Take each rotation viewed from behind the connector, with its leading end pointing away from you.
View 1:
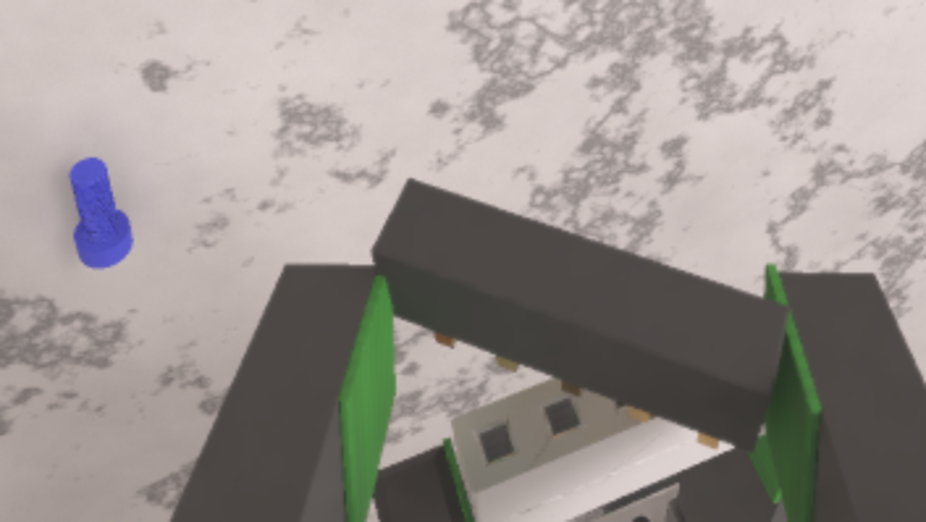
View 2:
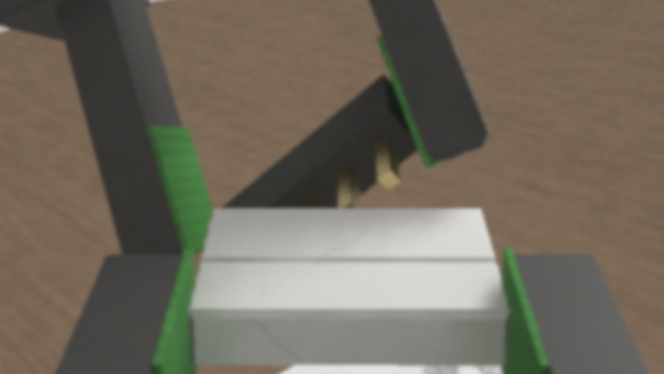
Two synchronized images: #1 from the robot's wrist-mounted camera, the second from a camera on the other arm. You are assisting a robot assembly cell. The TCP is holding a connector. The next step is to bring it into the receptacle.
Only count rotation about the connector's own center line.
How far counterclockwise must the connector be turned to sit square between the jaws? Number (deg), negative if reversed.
19
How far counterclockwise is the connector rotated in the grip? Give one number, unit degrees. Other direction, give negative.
-19
